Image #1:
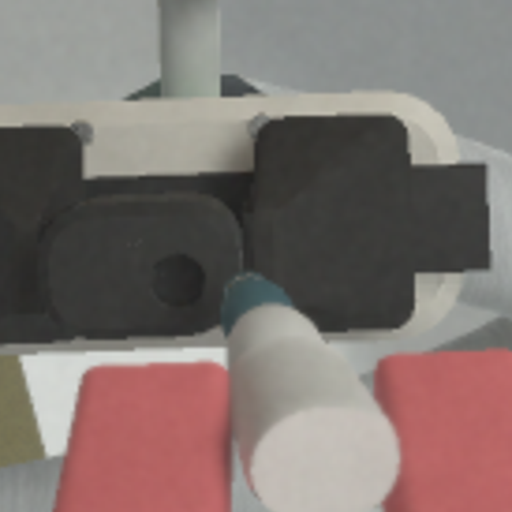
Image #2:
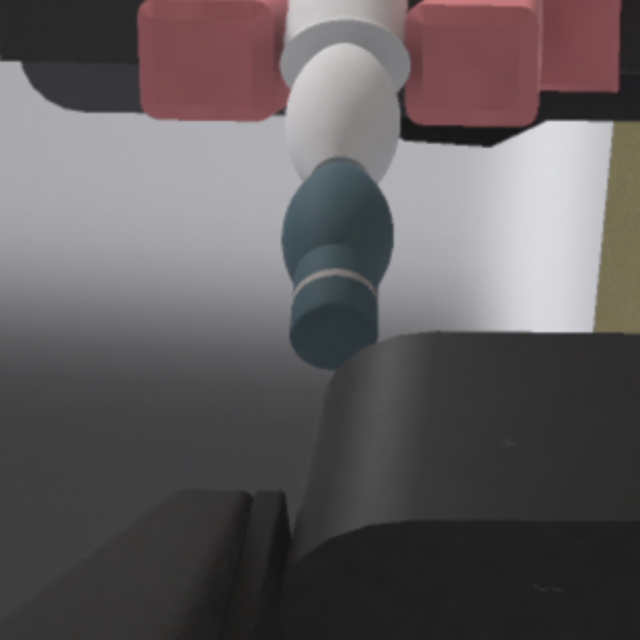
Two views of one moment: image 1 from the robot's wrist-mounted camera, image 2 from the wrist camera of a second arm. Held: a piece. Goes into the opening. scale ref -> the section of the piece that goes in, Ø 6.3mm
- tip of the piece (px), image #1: [246, 294]
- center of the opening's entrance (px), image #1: [177, 281]
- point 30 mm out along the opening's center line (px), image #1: [155, 322]
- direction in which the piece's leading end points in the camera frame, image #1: [-0.13, -0.02, 0.99]
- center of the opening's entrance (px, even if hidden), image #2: [461, 436]
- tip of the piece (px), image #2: [333, 338]
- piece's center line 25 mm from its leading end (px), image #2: [341, 155]
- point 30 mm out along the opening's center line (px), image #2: [484, 171]
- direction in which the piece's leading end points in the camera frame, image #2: [0.15, 0.52, -0.84]
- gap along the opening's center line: 9.9 mm
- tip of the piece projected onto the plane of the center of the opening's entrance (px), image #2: [312, 441]
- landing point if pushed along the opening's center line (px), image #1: [248, 282]

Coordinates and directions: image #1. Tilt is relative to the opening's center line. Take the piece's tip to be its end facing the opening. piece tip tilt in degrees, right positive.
-7

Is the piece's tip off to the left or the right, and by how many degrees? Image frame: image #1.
The left, 7°

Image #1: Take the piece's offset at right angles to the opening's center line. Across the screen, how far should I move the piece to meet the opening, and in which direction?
9.8 mm to the left

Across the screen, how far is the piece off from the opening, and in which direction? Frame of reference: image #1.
9.8 mm to the right

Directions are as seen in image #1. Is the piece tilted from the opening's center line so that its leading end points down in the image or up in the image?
up

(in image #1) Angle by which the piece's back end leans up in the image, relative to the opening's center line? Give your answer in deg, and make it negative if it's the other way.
-3

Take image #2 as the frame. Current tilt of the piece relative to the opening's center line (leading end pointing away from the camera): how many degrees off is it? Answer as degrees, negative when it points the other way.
-4

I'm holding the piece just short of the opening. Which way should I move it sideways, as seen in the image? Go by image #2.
Right.
